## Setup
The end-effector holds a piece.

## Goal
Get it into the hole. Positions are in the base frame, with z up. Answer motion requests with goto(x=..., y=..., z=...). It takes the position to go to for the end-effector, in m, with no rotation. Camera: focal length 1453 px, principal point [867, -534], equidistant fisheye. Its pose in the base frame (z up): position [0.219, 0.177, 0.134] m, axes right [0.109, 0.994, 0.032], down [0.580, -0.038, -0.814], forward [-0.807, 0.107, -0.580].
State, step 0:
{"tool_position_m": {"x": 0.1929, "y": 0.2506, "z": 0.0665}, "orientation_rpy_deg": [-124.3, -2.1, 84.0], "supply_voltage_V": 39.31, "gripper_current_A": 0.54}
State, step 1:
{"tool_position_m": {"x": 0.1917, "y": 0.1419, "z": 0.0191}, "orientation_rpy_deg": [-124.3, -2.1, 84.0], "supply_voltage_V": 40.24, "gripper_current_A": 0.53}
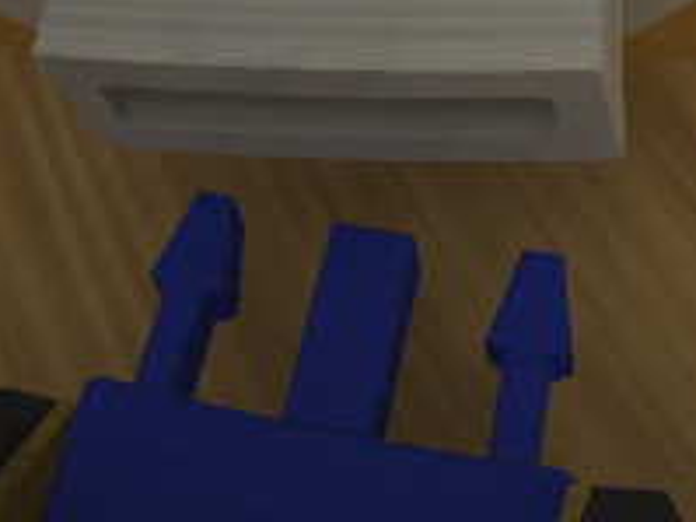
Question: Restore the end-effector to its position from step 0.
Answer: goto(x=0.1929, y=0.2506, z=0.0665)
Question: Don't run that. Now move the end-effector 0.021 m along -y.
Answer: goto(x=0.1917, y=0.1209, z=0.0191)
